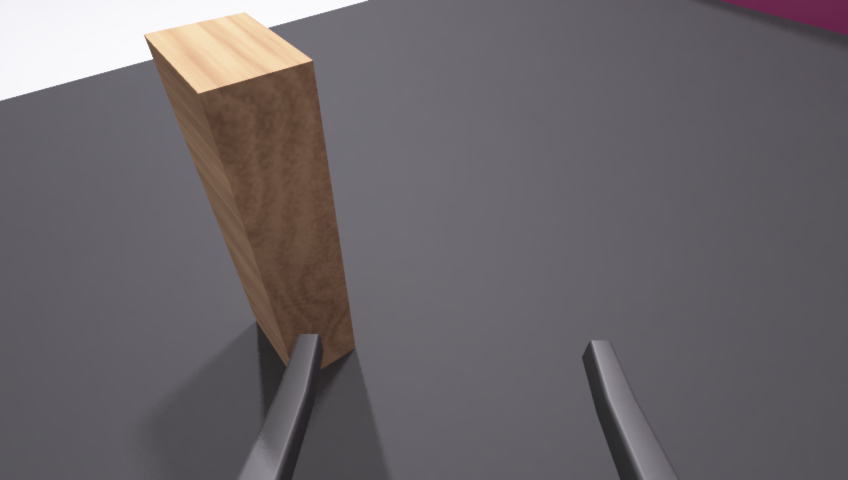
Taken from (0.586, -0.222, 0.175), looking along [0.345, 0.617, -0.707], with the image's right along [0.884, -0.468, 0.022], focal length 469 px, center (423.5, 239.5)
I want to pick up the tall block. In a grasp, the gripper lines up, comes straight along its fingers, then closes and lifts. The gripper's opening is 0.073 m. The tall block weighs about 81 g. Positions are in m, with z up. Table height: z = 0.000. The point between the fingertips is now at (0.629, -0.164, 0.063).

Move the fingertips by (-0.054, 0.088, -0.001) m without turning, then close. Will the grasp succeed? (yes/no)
no
